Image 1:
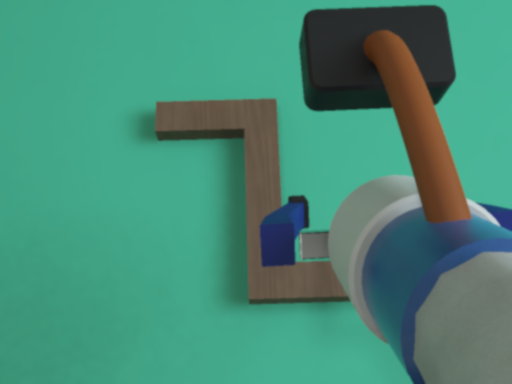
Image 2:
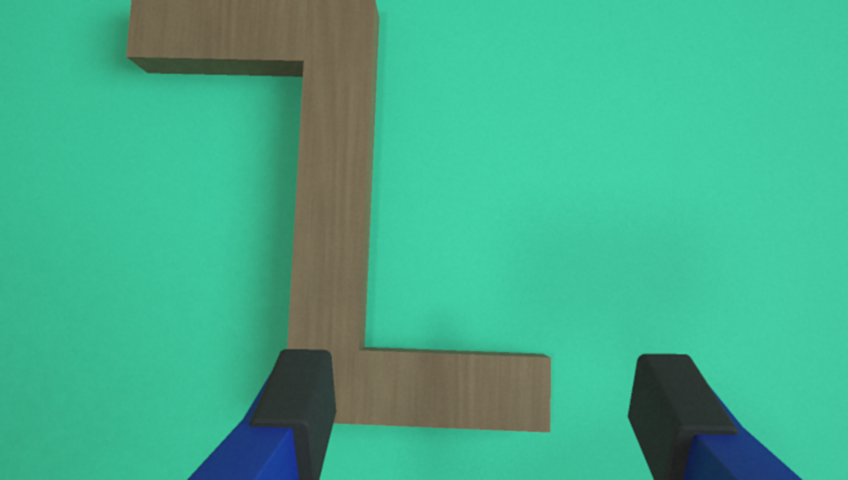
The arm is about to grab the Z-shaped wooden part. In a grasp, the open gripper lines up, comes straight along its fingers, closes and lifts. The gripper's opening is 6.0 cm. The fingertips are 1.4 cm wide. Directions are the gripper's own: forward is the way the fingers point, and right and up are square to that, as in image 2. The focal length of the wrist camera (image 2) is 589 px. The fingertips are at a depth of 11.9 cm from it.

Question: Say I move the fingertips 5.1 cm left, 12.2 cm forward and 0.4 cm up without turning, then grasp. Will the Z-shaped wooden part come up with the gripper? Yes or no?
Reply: Yes

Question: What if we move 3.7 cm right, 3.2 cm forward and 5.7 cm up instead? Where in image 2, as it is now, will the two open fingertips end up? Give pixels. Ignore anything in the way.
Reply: (517, 71) and (805, 70)

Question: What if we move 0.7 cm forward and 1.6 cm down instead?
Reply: (344, 421) and (612, 425)
